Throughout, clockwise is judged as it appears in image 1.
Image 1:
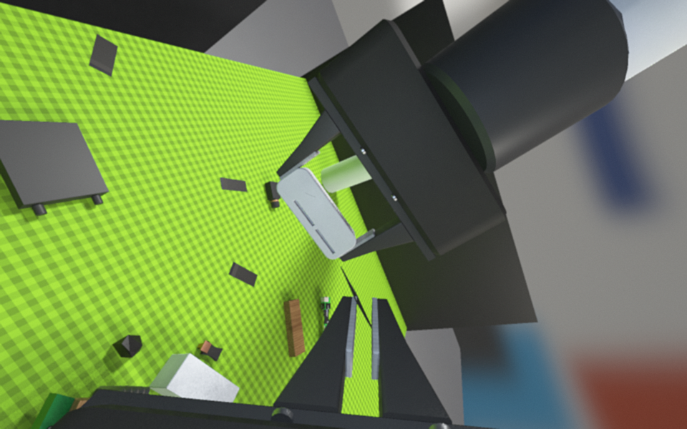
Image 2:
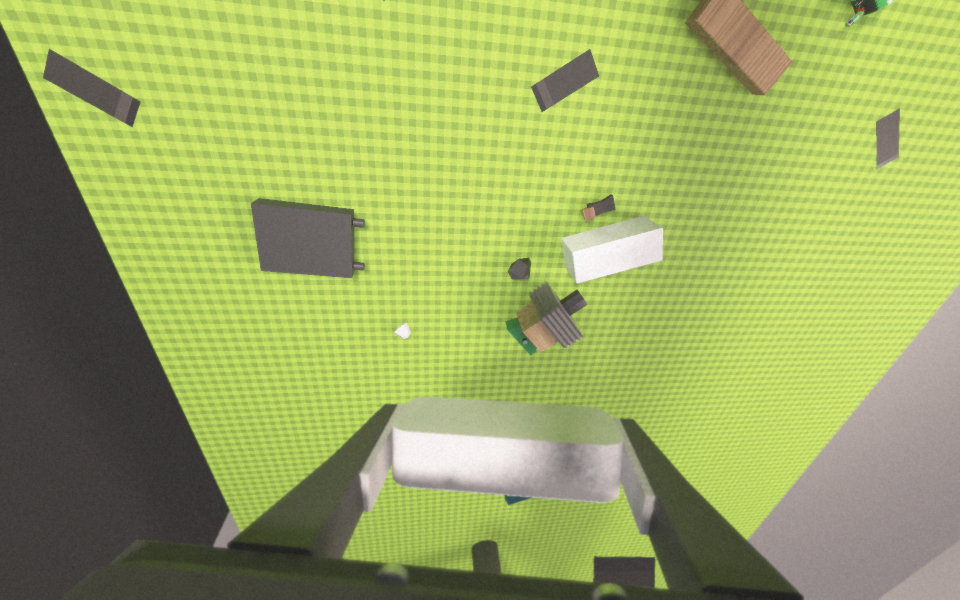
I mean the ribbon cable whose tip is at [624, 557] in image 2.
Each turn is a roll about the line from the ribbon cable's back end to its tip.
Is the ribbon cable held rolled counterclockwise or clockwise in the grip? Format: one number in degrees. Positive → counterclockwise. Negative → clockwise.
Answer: 30
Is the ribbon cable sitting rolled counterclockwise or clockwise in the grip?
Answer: counterclockwise
